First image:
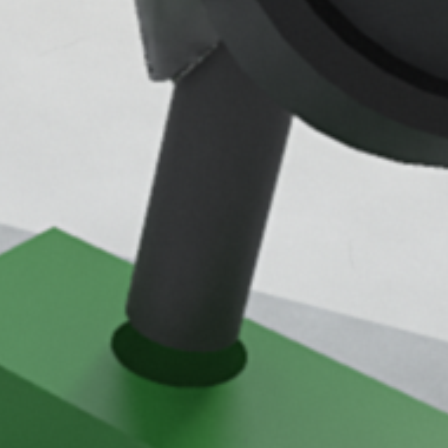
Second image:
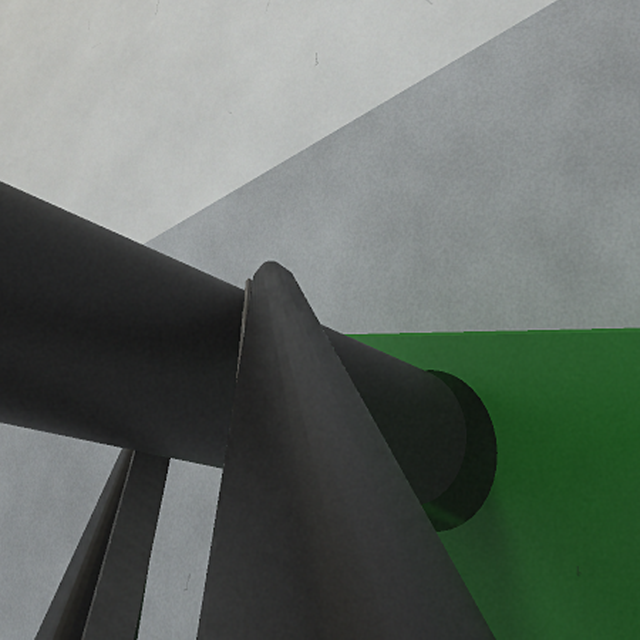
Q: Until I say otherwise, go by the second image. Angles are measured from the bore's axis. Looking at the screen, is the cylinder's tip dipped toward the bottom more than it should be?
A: Yes

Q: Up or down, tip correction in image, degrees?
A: Up 4°

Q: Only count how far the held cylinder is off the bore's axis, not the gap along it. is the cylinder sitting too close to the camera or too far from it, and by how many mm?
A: too far from the camera, 1 mm

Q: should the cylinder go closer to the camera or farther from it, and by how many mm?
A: closer to the camera, 1 mm

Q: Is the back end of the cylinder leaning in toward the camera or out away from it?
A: toward

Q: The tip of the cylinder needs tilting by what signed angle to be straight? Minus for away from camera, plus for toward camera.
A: +3°

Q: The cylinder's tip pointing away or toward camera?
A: away

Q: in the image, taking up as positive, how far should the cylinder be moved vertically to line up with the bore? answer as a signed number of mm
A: -1 mm

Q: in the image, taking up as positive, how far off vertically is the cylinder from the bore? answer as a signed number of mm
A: +1 mm
